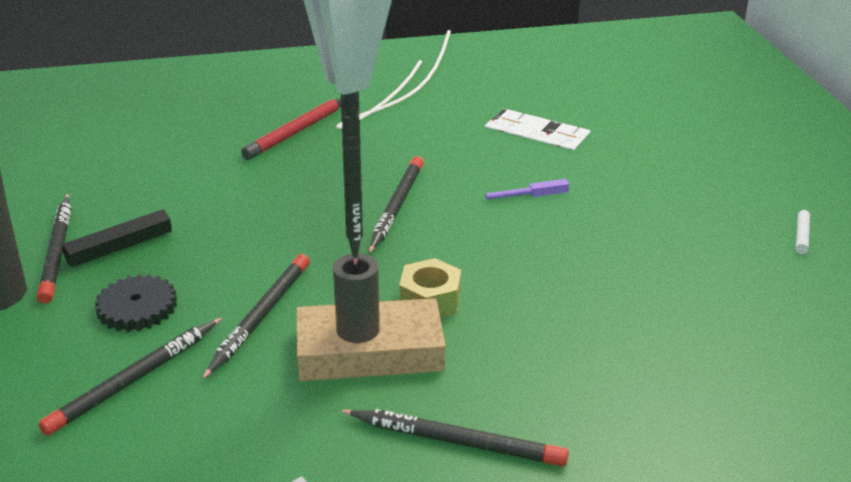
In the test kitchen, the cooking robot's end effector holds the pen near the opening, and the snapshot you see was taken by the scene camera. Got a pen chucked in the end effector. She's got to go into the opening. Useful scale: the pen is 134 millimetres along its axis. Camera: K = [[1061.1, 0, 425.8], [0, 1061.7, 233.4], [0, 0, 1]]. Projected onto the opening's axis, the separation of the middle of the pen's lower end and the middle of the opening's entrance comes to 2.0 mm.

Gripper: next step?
It's lined up and straight, so push it straight in.
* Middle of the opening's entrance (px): (355, 266)
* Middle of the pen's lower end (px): (355, 264)
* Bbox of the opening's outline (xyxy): [342, 258, 369, 274]
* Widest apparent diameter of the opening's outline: 27 px
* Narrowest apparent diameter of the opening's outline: 16 px
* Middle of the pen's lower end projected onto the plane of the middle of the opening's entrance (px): (355, 266)
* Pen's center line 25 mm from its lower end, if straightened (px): (354, 229)
